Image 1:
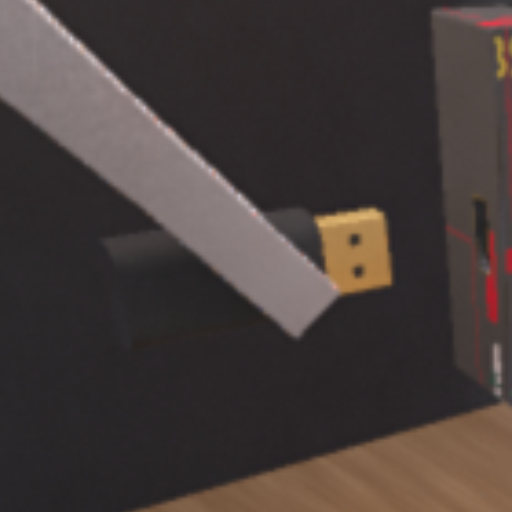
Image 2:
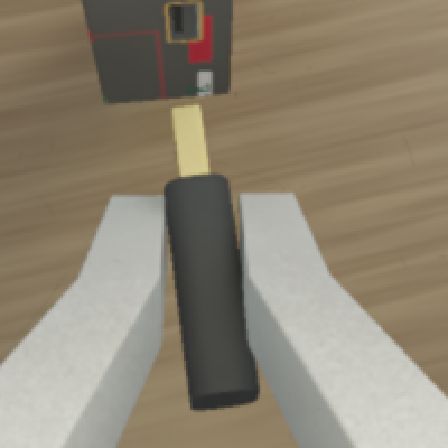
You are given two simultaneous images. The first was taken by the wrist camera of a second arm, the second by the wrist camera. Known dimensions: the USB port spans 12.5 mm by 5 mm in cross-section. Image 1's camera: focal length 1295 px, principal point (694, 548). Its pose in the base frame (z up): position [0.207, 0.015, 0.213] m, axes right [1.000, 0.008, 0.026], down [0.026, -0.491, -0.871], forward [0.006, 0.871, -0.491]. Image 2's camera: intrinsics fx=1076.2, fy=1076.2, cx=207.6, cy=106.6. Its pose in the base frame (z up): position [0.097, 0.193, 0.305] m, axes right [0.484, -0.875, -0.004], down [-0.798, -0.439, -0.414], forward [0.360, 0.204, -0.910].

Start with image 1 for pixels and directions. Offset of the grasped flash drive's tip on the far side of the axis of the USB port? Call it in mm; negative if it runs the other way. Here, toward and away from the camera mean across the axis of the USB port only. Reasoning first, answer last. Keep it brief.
Image 1: tip at (383, 246), USB port at (482, 235)
Image 2: tip at (186, 120), USB port at (184, 22)
Let g be the gap along the axis, d the offset away from image 1's camera, and s the offset downward in image 1
s ≈ -0.6 mm
In image 1 it looks 16.7 mm out along the axis: 0.91 g + 0.4 d = 16.7
In image 2 it looks -1.2 mm across the axis (right is positive): -0.96 d + 0.28 s = -1.2
Solving: g = 17.9 mm, d = 1.1 mm
Final answer: +1.1
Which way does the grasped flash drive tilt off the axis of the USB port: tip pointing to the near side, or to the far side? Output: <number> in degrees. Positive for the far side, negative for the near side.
+2
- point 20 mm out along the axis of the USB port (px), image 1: (373, 251)
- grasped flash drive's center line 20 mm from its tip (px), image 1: (267, 267)
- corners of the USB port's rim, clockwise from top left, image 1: (473, 196), (486, 202), (490, 274), (478, 266)
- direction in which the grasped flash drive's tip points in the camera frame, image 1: [0.81, -0.29, 0.51]
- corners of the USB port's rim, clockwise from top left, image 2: (167, 4), (198, 2), (199, 39), (170, 41)
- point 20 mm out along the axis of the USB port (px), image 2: (194, 133)
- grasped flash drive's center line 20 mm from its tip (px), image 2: (202, 241)
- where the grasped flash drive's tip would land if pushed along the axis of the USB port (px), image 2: (177, 22)
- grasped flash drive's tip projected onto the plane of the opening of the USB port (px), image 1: (479, 232)
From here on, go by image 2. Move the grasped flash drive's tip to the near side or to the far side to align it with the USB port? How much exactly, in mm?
0.2 mm to the far side
